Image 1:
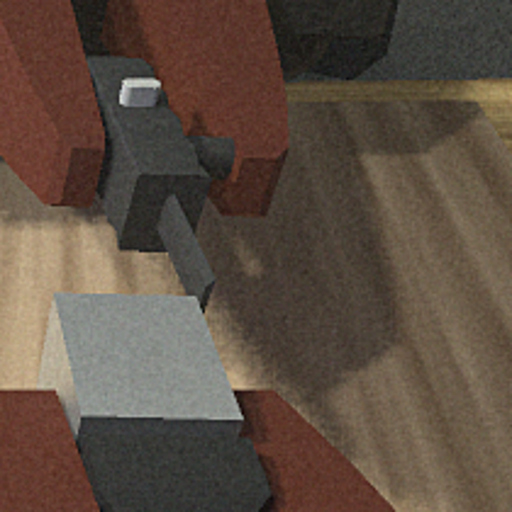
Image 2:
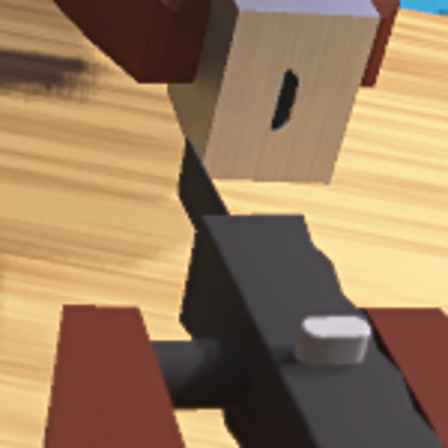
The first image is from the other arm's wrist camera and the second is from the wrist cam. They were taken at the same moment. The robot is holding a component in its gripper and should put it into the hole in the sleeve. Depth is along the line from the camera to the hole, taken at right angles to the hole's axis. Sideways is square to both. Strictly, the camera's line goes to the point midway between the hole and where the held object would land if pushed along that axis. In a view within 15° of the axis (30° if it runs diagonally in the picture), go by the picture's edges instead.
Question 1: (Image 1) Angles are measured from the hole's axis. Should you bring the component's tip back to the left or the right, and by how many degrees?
The left, 2°
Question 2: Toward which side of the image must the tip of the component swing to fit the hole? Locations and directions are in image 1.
Left
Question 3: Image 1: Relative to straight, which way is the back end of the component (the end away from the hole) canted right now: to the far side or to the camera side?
Camera side
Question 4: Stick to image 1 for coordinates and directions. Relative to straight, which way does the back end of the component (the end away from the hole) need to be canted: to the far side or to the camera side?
Far side
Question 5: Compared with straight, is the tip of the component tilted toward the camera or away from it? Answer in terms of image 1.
The tip is tilted 3° away from the camera.
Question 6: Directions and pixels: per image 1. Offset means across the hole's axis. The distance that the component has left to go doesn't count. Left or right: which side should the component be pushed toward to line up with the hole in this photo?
left
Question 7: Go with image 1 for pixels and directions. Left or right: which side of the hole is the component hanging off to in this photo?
right
